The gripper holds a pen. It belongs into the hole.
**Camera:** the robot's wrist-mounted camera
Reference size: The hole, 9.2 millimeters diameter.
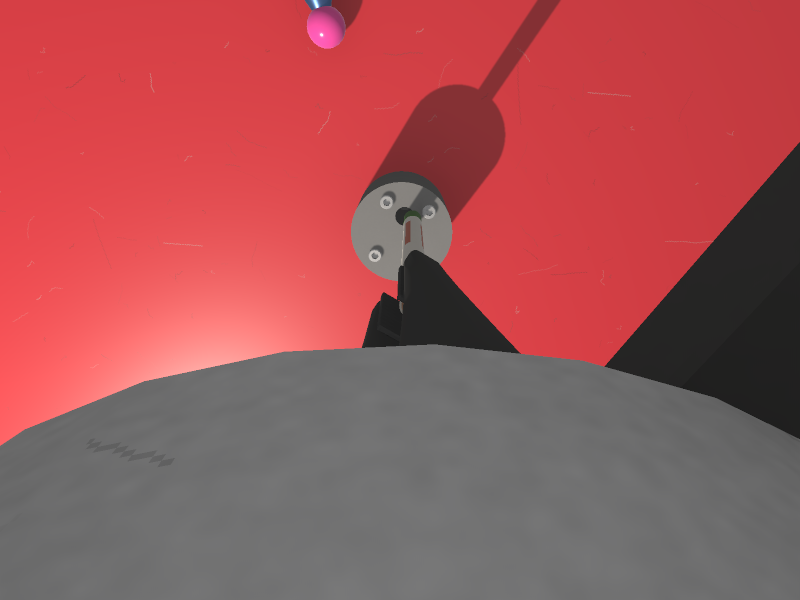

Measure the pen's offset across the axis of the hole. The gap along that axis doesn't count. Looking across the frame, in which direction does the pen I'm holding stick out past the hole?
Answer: To the right.
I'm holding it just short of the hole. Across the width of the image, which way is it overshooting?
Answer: To the right.
